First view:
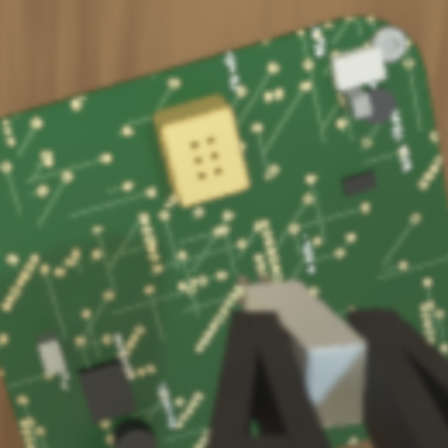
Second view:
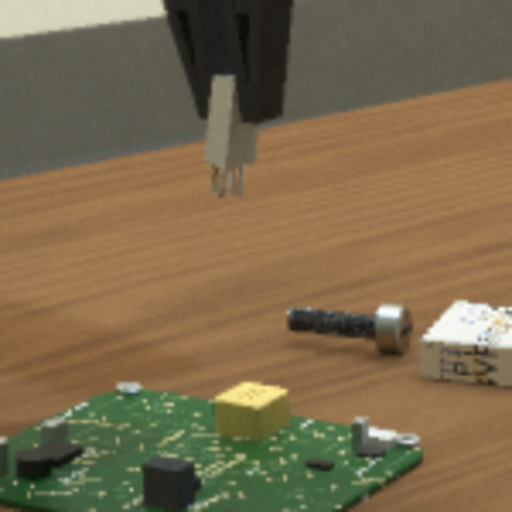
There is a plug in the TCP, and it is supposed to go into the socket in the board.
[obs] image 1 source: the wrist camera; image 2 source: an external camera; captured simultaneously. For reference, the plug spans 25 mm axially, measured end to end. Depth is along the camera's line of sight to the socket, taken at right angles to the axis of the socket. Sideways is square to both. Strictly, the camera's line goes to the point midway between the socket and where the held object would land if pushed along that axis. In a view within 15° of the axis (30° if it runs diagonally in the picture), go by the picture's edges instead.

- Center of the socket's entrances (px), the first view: (206, 158)
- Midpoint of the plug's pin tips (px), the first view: (250, 297)
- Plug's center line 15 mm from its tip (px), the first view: (299, 348)
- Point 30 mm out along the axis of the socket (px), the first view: (257, 236)
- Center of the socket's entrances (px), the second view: (251, 393)
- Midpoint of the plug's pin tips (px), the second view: (225, 194)
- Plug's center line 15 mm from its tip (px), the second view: (233, 124)
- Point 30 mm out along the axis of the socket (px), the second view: (249, 251)
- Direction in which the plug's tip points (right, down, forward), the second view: [-0.09, 0.99, 0.11]
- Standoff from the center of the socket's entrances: 41.8 mm
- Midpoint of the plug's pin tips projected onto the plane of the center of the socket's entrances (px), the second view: (229, 392)
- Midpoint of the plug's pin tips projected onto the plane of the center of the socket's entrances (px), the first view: (181, 176)
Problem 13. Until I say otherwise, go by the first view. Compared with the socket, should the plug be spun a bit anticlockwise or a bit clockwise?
anticlockwise
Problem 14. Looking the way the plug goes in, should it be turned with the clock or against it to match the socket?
Against it
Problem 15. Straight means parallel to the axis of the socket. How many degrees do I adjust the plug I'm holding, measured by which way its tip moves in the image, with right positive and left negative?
7°
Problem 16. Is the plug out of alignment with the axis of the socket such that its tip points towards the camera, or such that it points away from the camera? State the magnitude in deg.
1° away
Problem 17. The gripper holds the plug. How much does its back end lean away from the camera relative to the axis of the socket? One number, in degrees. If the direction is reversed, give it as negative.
-1
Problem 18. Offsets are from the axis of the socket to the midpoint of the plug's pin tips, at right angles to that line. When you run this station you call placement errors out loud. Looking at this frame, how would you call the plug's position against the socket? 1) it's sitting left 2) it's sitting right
1
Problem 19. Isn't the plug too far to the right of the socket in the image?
No
